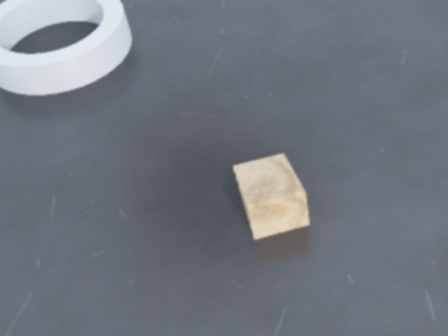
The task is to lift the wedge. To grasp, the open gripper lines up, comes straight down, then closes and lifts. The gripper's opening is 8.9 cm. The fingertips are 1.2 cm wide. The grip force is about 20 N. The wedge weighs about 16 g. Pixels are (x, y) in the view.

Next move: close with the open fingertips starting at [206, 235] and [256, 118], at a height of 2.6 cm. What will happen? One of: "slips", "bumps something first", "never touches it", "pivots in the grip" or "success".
never touches it
